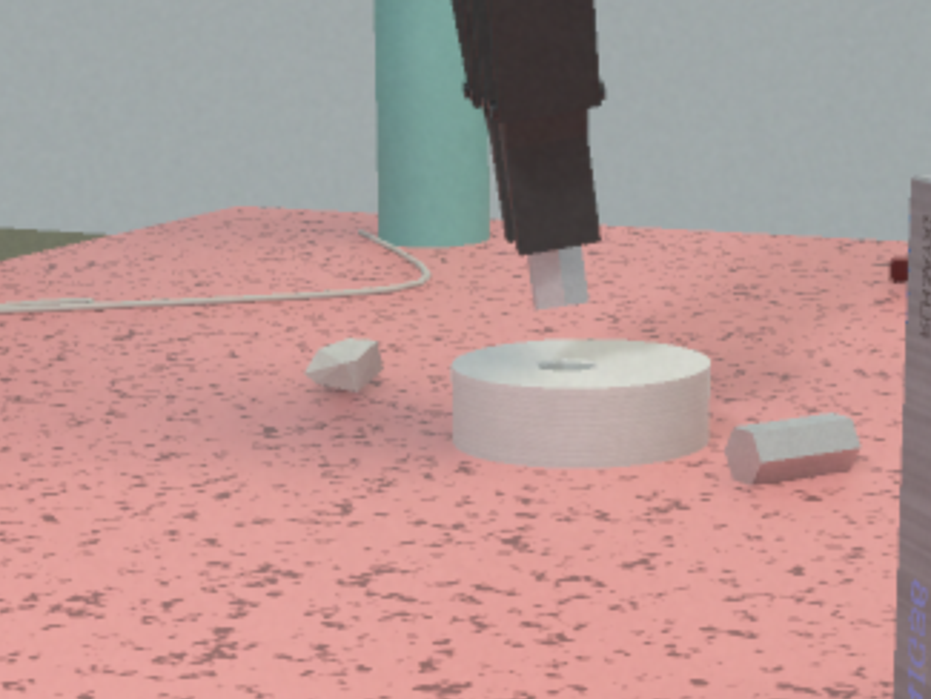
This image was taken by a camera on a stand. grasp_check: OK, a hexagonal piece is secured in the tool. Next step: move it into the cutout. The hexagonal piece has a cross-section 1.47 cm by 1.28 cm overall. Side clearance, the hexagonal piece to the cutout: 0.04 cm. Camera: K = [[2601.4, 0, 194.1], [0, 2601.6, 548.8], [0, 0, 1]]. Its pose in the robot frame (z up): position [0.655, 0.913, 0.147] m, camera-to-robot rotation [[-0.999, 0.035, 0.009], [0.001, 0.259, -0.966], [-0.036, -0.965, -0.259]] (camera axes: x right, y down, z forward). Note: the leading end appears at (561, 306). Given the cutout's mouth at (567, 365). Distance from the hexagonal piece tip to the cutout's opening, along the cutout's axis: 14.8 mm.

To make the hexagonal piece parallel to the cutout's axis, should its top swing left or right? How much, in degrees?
Right, 8°
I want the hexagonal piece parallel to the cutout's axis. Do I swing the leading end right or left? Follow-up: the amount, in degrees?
Left, 8°
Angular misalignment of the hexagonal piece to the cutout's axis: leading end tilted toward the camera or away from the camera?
Toward
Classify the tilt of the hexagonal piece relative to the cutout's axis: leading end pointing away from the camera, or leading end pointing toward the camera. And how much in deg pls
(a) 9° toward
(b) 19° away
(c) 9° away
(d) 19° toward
a
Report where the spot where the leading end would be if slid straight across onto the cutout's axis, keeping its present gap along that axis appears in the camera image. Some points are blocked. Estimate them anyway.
(567, 306)
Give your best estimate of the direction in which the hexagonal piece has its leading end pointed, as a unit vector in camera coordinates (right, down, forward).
[0.15, 0.99, 0.08]
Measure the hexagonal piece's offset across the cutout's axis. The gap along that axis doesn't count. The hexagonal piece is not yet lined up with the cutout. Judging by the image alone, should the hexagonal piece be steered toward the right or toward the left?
Toward the right
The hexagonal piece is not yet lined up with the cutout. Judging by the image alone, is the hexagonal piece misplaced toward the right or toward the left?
Toward the left
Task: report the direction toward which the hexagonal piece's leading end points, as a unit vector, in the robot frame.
[-0.11, 0.18, -0.98]
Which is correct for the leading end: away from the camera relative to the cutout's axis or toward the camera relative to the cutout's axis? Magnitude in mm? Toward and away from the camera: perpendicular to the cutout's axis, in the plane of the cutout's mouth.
Unclear from this view: somewhere between 7 mm toward and 9 mm away. I'd look again from closer, or from another side.
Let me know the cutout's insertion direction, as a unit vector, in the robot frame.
[0.00, 0.00, -1.00]
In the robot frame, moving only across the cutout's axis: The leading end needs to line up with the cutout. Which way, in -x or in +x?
-x
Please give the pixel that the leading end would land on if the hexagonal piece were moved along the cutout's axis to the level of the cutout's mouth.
(561, 365)
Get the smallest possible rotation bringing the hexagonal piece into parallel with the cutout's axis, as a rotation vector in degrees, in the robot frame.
[-10, -7, 0]
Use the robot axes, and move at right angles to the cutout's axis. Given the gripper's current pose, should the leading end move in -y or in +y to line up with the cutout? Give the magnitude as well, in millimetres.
Can't tell exactly from this view: somewhere between 2 mm -y and 11 mm +y. I'd look again from closer, or from another side.
